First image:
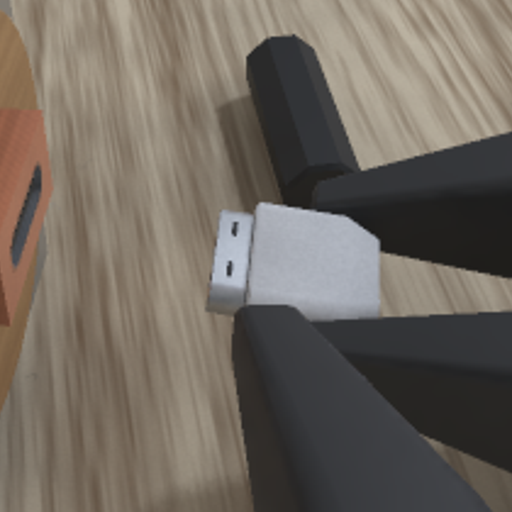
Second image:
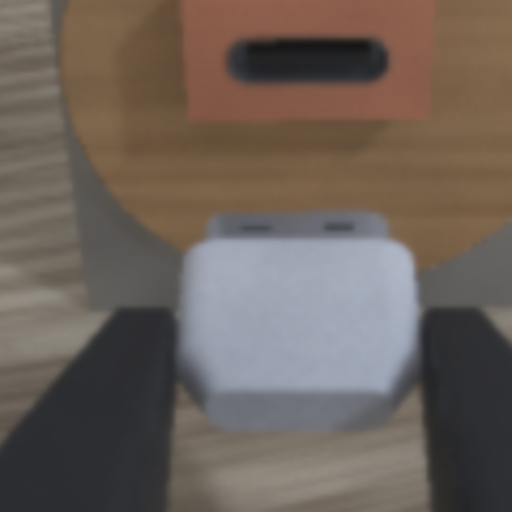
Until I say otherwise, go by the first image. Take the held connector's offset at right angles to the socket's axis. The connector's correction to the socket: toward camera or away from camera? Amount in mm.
Toward camera, 3 mm.

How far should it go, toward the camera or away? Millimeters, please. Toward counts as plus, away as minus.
+3 mm

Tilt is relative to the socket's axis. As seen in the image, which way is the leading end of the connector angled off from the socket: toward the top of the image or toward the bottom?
top

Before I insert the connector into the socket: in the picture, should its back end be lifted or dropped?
Lifted

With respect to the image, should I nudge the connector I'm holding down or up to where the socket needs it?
up

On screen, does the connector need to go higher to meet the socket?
Yes

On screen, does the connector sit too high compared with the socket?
No

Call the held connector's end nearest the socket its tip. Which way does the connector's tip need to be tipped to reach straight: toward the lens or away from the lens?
Away from the lens, by 6°.
